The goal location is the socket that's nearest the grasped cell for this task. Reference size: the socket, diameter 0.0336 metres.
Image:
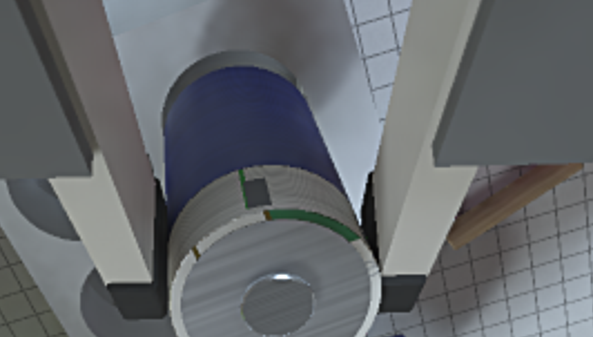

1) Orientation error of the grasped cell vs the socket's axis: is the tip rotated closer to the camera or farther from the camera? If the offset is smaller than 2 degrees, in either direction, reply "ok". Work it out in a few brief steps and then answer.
If it were straight, the grasped cell would be seen about 25° from end-on
It's seen about 25° from end-on
Its tail end leans 25 - 25 = 0°
Final answer: ok
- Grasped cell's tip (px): (239, 137)
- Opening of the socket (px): (236, 121)
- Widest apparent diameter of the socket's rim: 148 px
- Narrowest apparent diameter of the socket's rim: 136 px
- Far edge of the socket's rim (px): (250, 184)
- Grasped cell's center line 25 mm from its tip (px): (252, 192)
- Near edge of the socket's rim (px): (219, 52)
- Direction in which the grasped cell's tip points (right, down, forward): [-0.12, -0.51, 0.85]
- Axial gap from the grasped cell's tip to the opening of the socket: 8.8 mm
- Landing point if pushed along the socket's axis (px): (236, 121)
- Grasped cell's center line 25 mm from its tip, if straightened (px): (252, 192)
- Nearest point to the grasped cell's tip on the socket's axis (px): (239, 137)
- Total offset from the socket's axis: 0.0 mm
